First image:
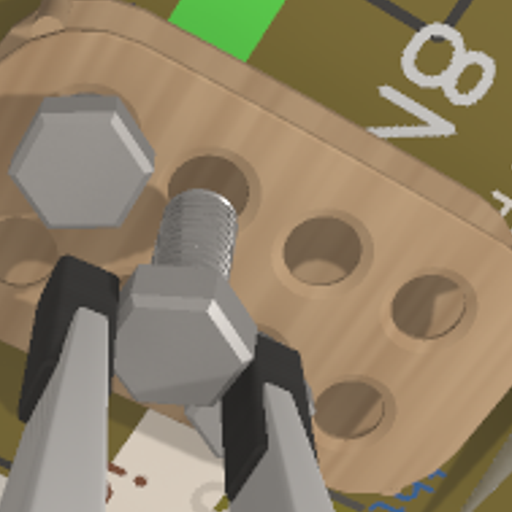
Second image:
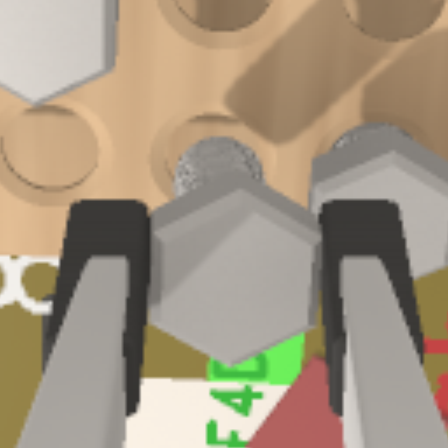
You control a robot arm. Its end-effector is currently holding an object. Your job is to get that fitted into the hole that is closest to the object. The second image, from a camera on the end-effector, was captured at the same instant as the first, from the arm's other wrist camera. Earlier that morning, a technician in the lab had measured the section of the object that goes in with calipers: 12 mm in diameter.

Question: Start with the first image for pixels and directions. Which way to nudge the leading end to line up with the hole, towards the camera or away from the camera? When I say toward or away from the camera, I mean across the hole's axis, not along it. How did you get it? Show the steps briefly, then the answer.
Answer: The first image: leading end at (200, 219), hole at (208, 195)
The second image: leading end at (218, 177), hole at (212, 160)
Let g be the gap along the axis, d the offset away from the first image's camera, and s the offset to the right in the first image
s ≈ -1.4 mm
In the first image it looks 3.7 mm out along the axis: 0.42 g + 0.91 d + 0.01 s = 3.7
In the second image it looks 2.2 mm out along the axis: 0.48 g - 0.75 d + 0.46 s = 2.2
Solving: g = 7.1 mm, d = 0.8 mm
Answer: Towards

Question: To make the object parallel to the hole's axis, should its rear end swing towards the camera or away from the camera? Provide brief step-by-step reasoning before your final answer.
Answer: Leading end at (200, 219)
30 mm back along its center line: (176, 336)
If it were straight, that would be at (205, 317)
The difference has a component of 19.9 px away from the camera
At about 6.3 px/mm, that's 19.9 / 6.3 = 3.2 mm
Its rear end leans asin(3.2 / 30) = 6° that way, so its leading end points towards the camera
Answer: Towards

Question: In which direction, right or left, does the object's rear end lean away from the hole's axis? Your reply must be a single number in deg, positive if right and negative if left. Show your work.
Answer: Leading end at (200, 219)
30 mm back along its center line: (176, 336)
If it were straight, that would be at (205, 317)
The difference has a component of 30.6 px left
At about 7.39 px/mm, that's 30.6 / 7.39 = 4.1 mm
Its rear end leans asin(4.1 / 30) = 8° that way, so its leading end points right
Answer: -8

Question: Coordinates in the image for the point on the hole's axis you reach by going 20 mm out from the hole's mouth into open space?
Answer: (212, 252)

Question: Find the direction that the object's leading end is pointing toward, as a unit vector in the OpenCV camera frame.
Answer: [0.13, -0.63, 0.77]

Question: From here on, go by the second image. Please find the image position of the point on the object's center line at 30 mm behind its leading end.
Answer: (233, 268)

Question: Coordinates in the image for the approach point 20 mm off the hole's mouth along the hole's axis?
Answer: (210, 237)

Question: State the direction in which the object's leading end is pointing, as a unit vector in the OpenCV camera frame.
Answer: [-0.07, -0.40, 0.92]

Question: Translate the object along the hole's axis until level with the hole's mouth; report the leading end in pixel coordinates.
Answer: (218, 151)

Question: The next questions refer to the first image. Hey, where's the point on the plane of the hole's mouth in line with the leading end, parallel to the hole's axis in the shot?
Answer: (199, 199)

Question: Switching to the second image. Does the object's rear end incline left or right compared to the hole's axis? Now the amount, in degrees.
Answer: Right, 4°

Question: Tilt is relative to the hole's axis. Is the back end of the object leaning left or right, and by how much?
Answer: Right, 4°
